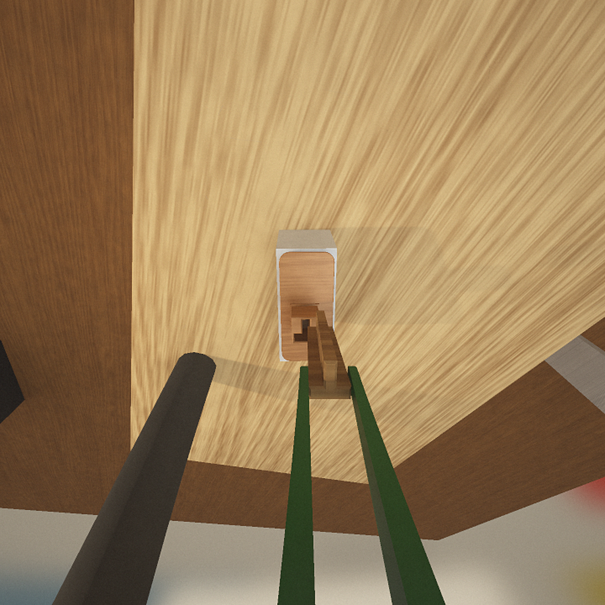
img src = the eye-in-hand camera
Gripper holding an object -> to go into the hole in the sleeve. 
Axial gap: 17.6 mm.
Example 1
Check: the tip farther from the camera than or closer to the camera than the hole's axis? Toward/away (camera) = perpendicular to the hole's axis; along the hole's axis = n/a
Closer
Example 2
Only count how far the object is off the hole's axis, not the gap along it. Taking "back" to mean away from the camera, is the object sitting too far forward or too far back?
too far forward
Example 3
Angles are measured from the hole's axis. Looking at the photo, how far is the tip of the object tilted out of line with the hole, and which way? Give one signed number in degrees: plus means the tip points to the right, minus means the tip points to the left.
2°
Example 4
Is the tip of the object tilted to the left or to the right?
The tip is tilted to the right.
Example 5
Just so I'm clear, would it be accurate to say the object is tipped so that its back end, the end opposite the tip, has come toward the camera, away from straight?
Yes
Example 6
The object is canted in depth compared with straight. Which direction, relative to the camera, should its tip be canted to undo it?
Toward the camera
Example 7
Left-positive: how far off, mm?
-13.0 mm
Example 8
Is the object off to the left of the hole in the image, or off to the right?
It's off to the right.
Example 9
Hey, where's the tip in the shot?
(319, 322)
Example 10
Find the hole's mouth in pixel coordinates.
(306, 331)
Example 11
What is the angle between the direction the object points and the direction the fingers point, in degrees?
16 deg
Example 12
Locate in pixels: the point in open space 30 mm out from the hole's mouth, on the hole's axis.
(307, 345)
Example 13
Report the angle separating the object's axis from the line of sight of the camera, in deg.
19 deg
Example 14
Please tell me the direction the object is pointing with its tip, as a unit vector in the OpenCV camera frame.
[0.01, -0.24, 0.97]
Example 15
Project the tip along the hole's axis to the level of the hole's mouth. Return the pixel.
(317, 315)
